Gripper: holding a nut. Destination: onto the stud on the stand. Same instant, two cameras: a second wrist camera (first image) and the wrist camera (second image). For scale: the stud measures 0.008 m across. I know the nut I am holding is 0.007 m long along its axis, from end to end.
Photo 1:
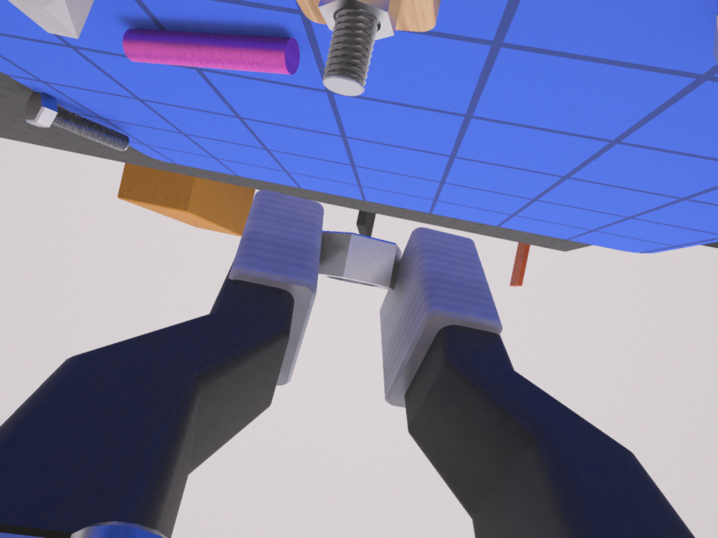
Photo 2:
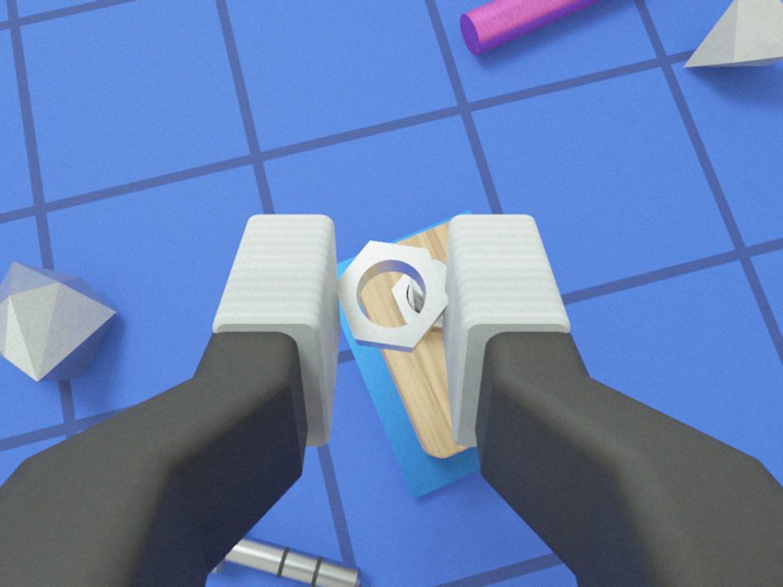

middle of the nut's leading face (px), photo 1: [361, 240]
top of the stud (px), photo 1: [342, 87]
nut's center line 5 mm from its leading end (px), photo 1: [355, 270]
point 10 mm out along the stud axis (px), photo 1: [331, 140]
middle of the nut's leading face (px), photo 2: [391, 303]
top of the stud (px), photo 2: [431, 278]
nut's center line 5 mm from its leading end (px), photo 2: [391, 296]
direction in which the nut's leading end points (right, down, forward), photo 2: [0.01, 0.20, 0.98]
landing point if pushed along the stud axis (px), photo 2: [391, 337]
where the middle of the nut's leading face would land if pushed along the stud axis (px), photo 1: [396, 75]
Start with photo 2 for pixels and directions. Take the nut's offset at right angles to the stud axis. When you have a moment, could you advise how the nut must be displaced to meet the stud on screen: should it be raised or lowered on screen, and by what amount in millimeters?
Raised, 10.9 mm
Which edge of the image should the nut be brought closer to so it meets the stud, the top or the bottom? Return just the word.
top
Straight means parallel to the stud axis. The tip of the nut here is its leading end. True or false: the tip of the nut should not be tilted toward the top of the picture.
True
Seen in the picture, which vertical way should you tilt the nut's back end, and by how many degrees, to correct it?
Up, 2°
